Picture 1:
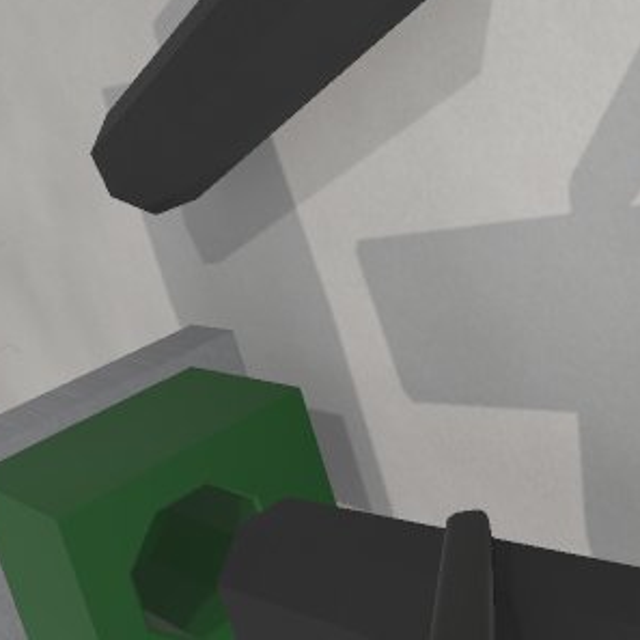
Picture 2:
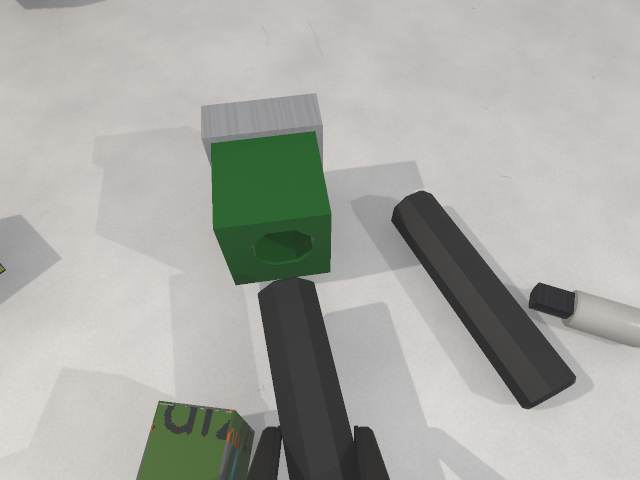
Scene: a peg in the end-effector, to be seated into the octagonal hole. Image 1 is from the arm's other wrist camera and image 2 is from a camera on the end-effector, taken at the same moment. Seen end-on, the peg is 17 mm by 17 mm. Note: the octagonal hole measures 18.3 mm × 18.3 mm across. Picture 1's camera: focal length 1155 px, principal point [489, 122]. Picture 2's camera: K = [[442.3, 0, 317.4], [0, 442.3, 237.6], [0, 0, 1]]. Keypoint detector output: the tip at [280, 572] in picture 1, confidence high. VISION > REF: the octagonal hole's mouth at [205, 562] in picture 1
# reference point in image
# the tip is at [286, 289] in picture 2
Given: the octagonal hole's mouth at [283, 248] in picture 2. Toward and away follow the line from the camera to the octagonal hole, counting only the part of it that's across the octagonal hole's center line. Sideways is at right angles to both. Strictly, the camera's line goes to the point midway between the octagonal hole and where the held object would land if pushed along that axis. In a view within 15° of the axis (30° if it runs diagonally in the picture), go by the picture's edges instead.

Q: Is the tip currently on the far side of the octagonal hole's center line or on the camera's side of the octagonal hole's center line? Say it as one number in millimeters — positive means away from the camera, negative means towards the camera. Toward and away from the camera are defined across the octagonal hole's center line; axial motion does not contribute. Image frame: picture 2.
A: +4

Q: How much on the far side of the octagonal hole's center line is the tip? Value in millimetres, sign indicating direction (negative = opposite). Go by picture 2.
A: +4

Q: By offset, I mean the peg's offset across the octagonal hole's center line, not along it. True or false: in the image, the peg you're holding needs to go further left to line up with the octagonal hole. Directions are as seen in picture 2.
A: False

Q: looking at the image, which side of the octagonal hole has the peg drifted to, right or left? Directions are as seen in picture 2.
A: left

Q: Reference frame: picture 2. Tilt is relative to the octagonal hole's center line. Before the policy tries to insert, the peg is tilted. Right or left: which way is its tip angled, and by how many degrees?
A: Left, 5 degrees

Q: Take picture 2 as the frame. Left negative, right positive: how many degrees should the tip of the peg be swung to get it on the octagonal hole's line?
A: 5°

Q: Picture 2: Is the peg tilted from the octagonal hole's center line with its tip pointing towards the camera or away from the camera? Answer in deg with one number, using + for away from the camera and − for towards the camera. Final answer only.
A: 0
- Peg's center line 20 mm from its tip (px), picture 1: [369, 599]
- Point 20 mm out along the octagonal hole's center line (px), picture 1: [286, 599]
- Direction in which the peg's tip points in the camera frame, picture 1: [-0.64, 0.14, 0.76]
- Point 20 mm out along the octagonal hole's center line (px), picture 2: [290, 308]
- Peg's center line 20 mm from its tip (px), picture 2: [299, 352]
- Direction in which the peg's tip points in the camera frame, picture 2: [-0.22, -0.83, 0.51]
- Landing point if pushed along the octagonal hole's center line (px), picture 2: [281, 255]
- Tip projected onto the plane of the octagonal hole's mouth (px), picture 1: [232, 551]
